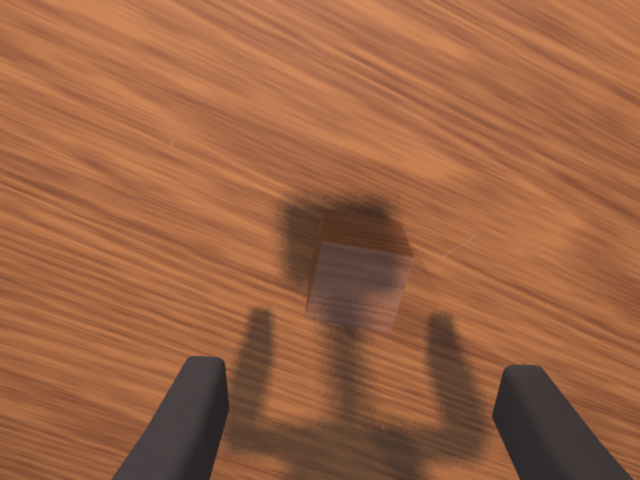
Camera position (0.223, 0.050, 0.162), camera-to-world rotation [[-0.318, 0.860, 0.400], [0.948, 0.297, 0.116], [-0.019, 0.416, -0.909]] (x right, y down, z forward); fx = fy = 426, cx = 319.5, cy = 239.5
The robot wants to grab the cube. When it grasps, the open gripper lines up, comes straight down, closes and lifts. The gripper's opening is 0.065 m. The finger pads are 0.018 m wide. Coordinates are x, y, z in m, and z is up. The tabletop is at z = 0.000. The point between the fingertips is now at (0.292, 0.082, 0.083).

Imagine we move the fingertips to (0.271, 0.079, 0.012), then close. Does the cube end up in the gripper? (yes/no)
no

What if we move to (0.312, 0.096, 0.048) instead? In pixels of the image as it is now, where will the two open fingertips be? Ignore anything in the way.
(276, 363) and (468, 368)

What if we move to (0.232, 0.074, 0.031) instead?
(283, 101) and (505, 106)

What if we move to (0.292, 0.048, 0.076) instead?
(99, 327) and (362, 334)

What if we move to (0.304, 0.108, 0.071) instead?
(313, 407) and (541, 414)
